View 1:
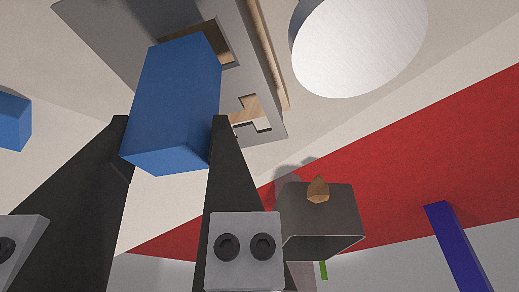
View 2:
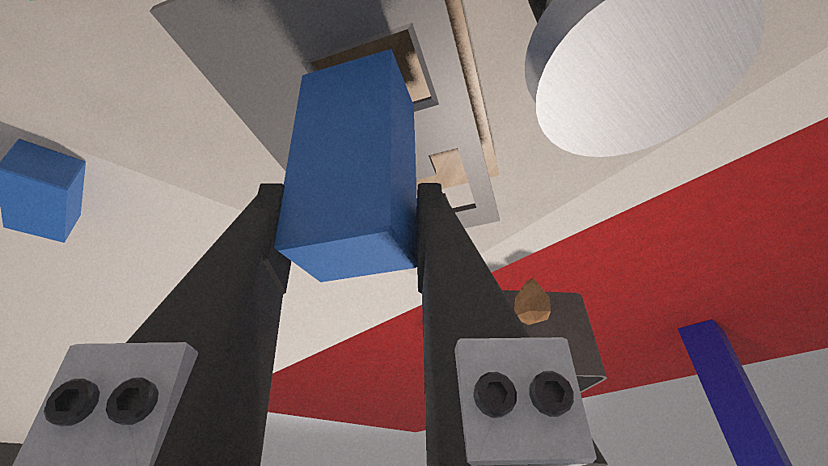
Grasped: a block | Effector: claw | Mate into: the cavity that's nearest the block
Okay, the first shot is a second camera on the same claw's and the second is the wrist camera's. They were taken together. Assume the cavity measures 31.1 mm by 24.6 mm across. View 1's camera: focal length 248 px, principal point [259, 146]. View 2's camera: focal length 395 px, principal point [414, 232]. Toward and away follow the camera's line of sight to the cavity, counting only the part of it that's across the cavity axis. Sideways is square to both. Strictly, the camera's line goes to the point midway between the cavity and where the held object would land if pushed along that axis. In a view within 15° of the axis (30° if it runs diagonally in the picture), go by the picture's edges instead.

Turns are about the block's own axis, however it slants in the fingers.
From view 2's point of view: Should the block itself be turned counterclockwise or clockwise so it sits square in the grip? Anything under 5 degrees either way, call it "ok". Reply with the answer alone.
Clockwise

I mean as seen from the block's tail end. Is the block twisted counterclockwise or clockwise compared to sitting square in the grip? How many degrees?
Counterclockwise, 18.5 degrees
